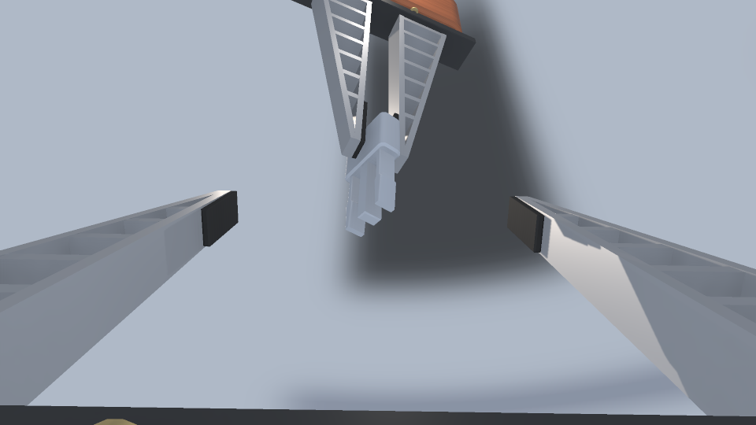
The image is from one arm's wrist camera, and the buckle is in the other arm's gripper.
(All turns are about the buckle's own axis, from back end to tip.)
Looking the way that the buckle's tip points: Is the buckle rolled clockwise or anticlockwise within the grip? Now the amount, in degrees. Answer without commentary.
anticlockwise, 14 degrees

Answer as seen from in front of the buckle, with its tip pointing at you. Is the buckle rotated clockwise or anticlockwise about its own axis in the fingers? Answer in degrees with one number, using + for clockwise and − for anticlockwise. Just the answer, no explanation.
14

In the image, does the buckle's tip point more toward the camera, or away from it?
toward

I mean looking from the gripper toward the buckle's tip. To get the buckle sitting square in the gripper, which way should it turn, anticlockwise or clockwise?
clockwise
